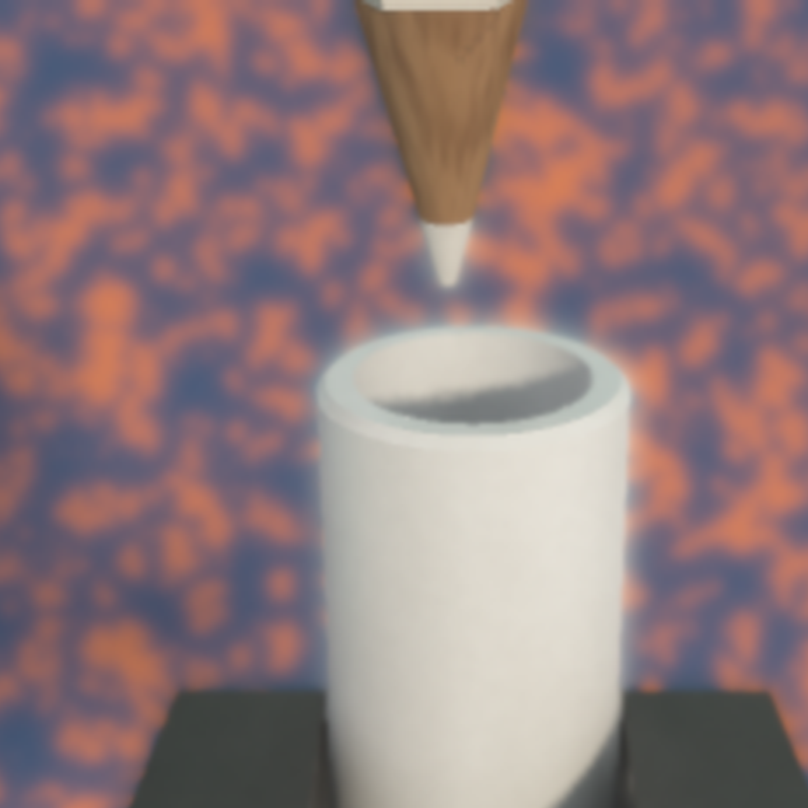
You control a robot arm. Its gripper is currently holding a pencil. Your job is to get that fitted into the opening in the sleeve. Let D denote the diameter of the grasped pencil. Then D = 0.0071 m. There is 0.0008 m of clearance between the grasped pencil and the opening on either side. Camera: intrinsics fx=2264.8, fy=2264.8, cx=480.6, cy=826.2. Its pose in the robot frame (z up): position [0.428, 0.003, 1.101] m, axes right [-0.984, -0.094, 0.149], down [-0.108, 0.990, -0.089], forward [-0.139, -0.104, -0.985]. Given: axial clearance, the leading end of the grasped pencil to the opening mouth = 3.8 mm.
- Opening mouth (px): (473, 376)
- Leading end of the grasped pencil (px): (448, 285)
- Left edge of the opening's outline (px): (353, 377)
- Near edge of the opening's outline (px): (474, 424)
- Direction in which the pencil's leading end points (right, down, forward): [0.01, 0.81, 0.58]
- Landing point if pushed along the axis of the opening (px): (448, 388)
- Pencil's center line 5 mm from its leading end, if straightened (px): (446, 141)
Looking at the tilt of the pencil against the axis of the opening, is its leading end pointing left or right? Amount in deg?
Right, 1 degree
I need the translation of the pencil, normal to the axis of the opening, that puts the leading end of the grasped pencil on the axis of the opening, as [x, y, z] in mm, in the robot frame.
[-0.9, -0.8, -0.8]
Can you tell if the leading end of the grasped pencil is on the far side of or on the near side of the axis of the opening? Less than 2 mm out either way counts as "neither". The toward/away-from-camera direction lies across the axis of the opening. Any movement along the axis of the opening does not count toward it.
neither
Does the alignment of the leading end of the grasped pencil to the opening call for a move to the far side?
Yes
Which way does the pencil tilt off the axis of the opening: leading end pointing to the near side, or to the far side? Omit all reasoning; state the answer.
Far side
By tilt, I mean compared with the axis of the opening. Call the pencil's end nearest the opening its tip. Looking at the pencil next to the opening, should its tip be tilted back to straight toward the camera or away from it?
Its tip should be tilted back toward the camera.
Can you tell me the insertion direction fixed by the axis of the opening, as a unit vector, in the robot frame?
[-0.17, 0.77, -0.61]
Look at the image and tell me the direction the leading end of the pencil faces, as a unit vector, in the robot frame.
[-0.18, 0.74, -0.65]
